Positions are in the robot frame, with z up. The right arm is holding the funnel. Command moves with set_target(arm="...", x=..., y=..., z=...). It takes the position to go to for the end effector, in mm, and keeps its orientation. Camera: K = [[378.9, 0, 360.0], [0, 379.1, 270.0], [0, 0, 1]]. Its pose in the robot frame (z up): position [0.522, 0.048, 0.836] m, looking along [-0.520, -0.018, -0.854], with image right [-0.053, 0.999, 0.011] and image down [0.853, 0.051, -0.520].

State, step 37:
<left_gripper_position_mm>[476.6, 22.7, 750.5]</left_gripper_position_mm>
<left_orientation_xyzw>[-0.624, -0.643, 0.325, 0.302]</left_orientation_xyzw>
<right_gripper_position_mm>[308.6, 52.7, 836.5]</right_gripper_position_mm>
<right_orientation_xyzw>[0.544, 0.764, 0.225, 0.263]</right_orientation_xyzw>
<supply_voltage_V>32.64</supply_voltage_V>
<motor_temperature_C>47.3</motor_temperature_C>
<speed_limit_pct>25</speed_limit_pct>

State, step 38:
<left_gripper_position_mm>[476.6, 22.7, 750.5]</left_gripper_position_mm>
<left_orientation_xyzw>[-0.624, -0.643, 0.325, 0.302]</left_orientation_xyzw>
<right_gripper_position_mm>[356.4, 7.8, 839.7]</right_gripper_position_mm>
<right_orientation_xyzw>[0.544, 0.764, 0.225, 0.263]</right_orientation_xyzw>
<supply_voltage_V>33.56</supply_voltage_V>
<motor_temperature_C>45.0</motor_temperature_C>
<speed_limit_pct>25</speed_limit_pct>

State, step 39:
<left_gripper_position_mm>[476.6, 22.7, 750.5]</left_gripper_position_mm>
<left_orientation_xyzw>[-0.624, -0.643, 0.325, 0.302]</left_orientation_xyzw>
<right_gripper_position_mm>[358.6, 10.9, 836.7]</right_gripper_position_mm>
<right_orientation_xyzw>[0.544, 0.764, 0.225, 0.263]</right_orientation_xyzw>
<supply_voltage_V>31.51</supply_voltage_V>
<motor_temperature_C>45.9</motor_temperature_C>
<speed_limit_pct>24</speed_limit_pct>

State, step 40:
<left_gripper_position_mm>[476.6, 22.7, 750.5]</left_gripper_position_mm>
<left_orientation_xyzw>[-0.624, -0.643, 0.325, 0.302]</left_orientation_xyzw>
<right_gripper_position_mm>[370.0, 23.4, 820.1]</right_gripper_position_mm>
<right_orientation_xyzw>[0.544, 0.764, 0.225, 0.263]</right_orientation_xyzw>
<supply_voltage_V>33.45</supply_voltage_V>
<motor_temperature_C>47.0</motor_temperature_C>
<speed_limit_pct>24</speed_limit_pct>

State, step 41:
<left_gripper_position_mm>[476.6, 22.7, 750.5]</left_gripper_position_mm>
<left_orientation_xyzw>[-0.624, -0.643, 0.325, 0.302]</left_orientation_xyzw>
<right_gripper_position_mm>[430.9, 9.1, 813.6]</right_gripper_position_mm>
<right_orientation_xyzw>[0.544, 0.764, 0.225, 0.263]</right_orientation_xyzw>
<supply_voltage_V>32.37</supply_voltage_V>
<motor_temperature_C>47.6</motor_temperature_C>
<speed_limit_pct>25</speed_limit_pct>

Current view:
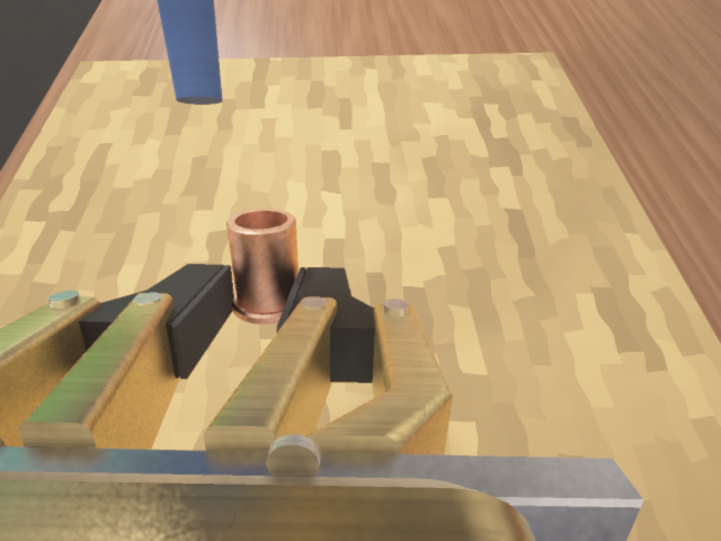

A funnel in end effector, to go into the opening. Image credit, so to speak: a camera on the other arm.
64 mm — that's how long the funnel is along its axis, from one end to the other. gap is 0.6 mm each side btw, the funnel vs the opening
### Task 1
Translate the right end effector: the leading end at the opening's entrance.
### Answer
set_target(arm="right", x=443.7, y=19.6, z=791.8)

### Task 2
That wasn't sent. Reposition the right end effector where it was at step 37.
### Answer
set_target(arm="right", x=308.6, y=52.7, z=836.5)

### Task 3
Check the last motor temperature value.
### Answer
47.6 C
